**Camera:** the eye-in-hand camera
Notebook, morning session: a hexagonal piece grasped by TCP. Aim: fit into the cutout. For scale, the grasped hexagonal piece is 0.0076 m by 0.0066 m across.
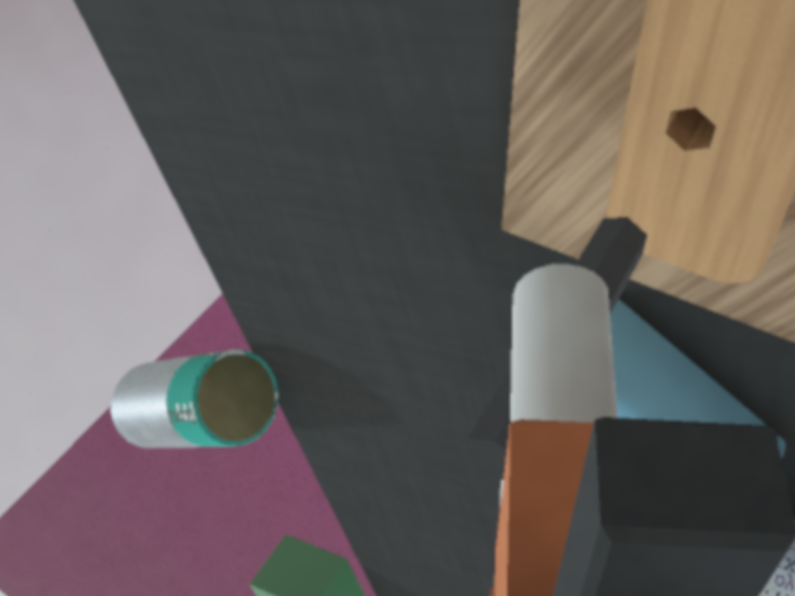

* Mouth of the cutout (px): (690, 129)
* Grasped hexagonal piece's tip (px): (623, 236)
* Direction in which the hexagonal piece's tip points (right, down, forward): [0.44, -0.62, 0.65]
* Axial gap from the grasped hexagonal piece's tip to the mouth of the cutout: 28.9 mm
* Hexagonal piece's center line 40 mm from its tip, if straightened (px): (495, 457)
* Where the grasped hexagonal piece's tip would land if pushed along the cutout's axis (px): (686, 126)

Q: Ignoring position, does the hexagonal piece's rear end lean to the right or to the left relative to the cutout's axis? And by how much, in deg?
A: 0 degrees

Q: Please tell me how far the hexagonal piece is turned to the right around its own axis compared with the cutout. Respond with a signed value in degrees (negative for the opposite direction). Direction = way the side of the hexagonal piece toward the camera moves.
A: 0

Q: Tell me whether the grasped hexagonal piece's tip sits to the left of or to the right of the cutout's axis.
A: Left

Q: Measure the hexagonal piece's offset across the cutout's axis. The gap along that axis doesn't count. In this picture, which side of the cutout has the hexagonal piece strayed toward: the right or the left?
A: It has strayed toward the left.
